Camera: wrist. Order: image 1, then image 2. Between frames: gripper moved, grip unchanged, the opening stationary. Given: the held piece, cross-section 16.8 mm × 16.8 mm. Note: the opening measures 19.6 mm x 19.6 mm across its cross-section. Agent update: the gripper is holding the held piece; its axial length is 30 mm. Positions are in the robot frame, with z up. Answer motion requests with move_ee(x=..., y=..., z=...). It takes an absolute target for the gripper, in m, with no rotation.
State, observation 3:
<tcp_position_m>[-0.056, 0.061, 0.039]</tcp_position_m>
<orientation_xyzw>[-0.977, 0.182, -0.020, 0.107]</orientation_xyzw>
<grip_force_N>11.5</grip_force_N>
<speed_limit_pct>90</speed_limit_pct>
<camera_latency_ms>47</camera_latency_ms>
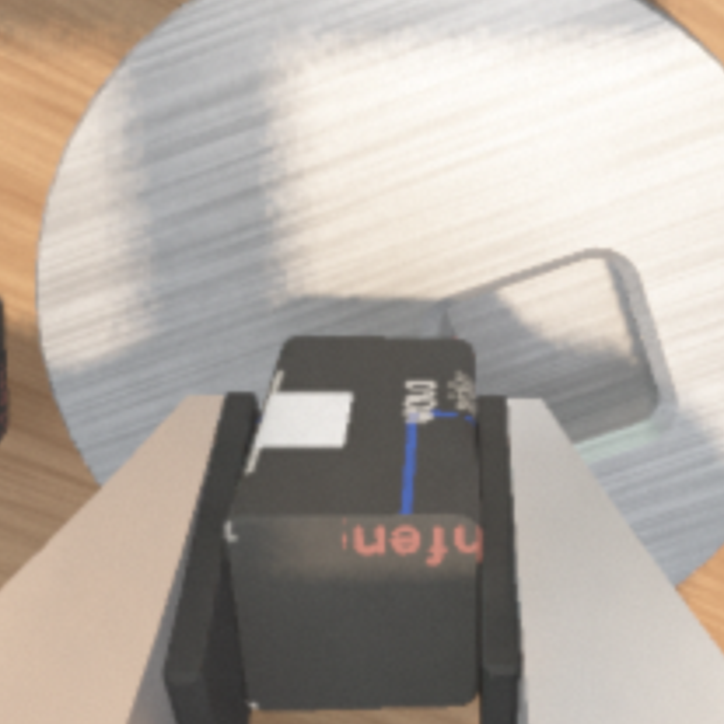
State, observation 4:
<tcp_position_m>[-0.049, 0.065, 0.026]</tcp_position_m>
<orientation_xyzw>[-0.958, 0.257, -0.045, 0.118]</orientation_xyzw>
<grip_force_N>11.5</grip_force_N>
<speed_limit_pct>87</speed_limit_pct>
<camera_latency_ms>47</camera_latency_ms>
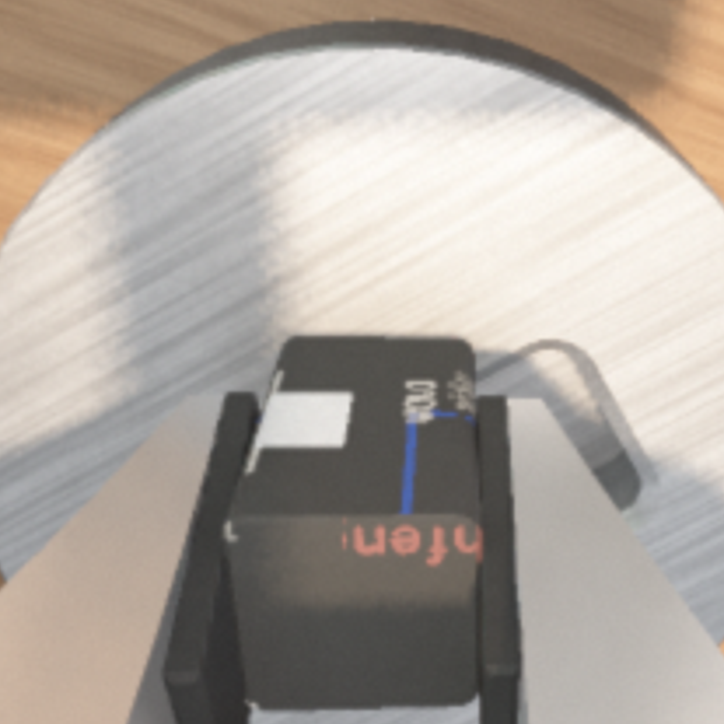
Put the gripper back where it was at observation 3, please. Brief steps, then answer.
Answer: Now at [-0.049, 0.065, 0.026]
Move by [-0.007, -0.004, 0.013]
x: -0.049 - 0.007 = -0.056
y: 0.065 - 0.004 = 0.061
z: 0.026 + 0.013 = 0.039
So: move_ee(x=-0.056, y=0.061, z=0.039)
